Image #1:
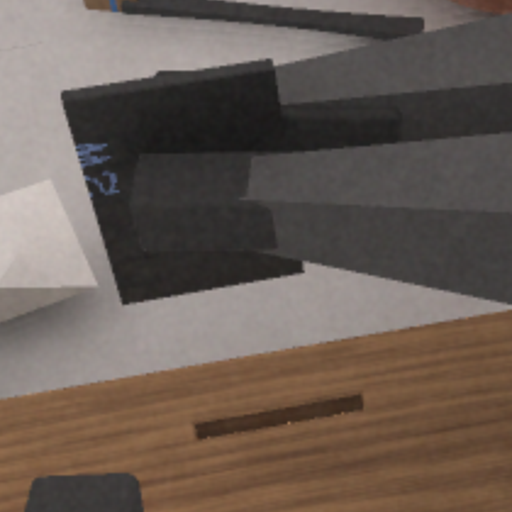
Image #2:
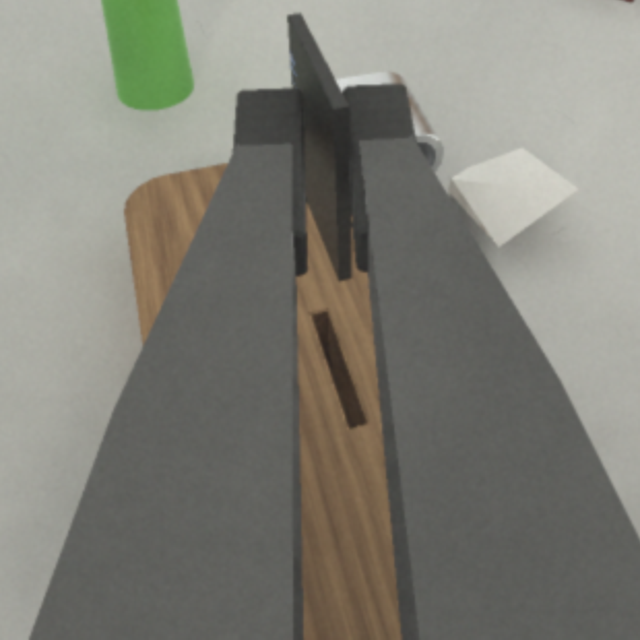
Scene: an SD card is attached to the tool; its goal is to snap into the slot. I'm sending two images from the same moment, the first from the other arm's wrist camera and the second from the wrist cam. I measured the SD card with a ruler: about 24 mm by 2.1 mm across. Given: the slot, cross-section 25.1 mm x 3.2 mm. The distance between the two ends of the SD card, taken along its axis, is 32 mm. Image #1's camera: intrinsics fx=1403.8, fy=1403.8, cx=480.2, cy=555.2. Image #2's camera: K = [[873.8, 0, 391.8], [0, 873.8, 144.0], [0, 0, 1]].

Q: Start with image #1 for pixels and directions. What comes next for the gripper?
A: Move the SD card 5.4 mm to the right. Then slide it straight in.
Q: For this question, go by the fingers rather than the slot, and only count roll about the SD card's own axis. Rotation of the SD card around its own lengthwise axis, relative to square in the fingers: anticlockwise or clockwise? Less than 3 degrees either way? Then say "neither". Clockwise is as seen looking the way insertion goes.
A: Anticlockwise
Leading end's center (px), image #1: (213, 284)
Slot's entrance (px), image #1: (279, 415)
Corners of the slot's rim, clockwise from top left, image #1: (194, 422), (360, 392), (364, 407), (196, 438)
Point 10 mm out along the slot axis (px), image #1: (271, 369)
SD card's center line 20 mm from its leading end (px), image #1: (186, 163)
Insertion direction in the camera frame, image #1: [0.00, 0.57, 0.82]
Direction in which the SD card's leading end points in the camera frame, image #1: [0.00, 0.57, 0.82]
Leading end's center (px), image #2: (323, 227)
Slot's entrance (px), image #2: (337, 364)
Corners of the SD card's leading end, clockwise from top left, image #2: (298, 180), (310, 178), (352, 279), (338, 283)
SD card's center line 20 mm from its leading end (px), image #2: (319, 126)
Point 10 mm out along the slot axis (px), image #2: (336, 327)
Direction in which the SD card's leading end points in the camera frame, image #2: [-0.02, 0.78, 0.63]
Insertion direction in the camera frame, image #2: [-0.02, 0.78, 0.63]
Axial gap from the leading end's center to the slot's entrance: 28.1 mm
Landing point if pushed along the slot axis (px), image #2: (328, 341)
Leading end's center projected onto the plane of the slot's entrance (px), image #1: (243, 422)
